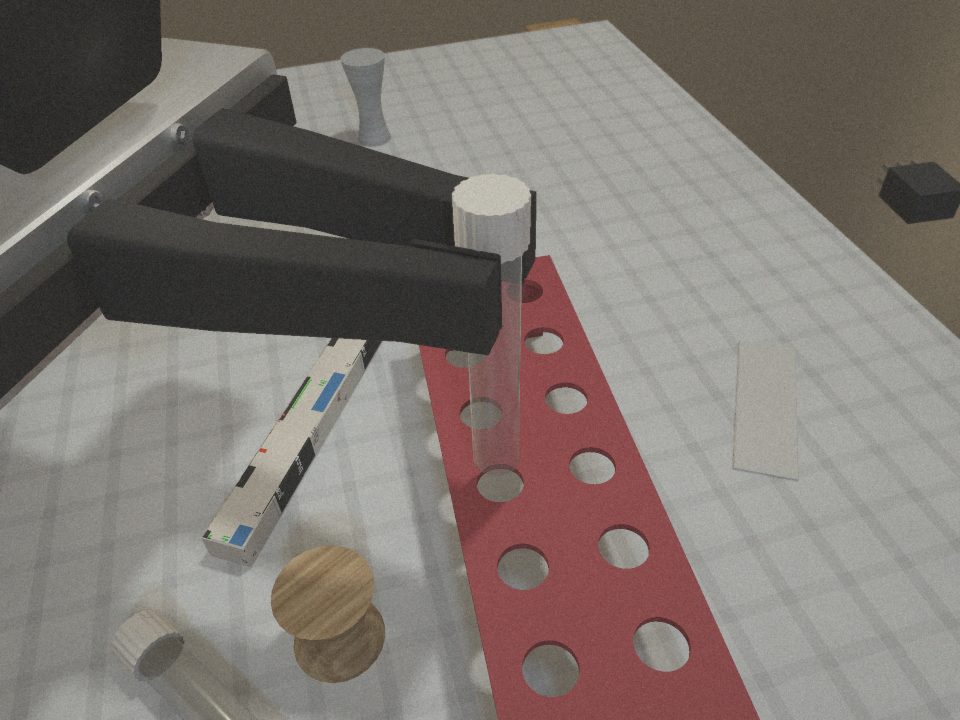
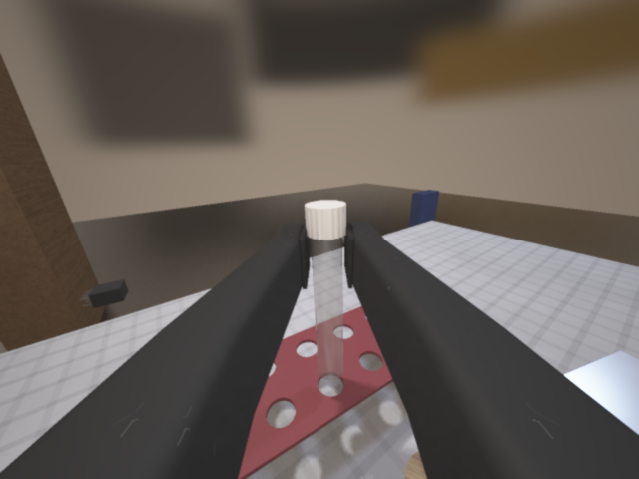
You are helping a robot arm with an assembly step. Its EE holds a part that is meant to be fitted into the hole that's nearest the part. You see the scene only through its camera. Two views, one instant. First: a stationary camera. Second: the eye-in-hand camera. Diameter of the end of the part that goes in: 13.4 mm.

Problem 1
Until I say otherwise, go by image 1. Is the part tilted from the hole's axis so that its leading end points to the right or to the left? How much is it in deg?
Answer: 0.7° left
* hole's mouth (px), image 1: (500, 482)
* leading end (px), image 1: (496, 459)
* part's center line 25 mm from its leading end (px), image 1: (495, 401)
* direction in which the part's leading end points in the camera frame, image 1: [0.02, 0.72, 0.69]
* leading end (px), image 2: (330, 370)
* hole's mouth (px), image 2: (330, 383)
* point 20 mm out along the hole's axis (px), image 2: (330, 356)
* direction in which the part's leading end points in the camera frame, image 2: [0.04, 0.94, 0.35]
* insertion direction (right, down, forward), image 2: [0.03, 0.93, 0.35]
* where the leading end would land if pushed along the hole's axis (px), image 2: (331, 385)
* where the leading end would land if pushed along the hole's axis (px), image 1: (496, 481)
